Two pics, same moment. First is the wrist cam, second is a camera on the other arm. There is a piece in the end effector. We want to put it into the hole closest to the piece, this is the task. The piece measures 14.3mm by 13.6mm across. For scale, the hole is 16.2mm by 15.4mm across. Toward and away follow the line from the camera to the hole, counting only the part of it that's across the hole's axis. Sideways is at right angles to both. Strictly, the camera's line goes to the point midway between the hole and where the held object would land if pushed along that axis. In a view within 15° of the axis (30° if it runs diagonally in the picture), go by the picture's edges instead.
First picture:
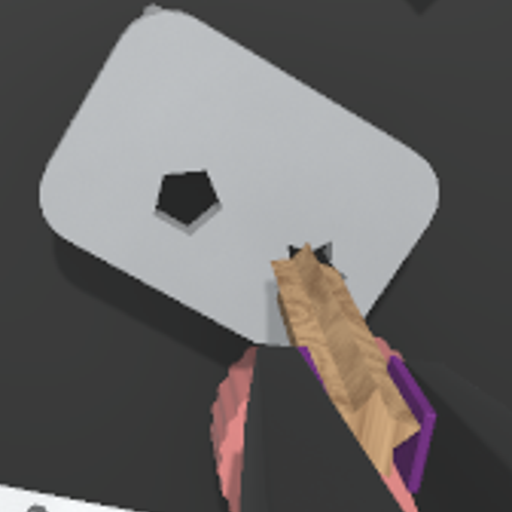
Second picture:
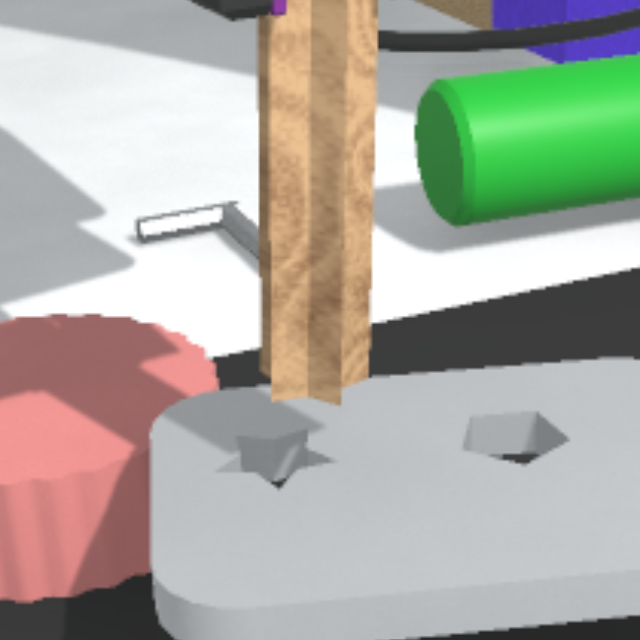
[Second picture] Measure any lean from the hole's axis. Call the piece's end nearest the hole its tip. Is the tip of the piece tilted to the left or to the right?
The tip is tilted to the left.
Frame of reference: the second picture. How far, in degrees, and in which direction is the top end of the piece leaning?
3° to the right
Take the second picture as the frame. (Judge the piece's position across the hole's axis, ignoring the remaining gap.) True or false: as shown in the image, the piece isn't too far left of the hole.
True
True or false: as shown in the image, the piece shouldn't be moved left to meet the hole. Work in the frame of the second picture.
False
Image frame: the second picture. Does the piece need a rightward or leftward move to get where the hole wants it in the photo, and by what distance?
Leftward, 5.5 mm
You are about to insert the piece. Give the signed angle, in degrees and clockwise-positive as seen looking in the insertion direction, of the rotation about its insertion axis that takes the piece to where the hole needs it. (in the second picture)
+23°
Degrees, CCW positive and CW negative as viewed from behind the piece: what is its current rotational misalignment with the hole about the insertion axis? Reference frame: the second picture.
23°
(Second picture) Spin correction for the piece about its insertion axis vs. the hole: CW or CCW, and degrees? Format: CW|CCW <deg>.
CW 23
